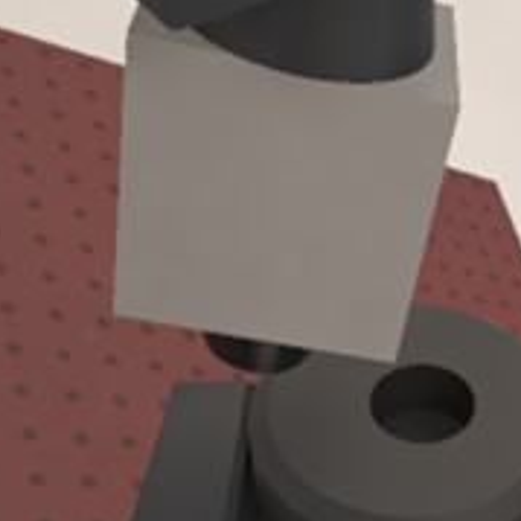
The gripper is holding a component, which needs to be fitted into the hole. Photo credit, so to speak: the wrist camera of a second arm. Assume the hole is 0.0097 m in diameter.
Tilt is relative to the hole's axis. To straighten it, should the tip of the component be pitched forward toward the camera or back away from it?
The tip should be pitched back away from the camera.
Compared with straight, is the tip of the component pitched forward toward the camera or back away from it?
The tip is pitched forward toward the camera.
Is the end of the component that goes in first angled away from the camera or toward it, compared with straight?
toward
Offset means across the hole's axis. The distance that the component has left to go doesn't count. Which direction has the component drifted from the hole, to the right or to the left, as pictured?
It has drifted to the left.
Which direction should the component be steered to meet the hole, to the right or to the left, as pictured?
It should be steered to the right.
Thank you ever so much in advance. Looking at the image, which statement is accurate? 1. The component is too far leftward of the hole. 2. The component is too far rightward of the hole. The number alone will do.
1
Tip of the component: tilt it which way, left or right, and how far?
12.3° to the right
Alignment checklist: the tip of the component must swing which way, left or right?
right
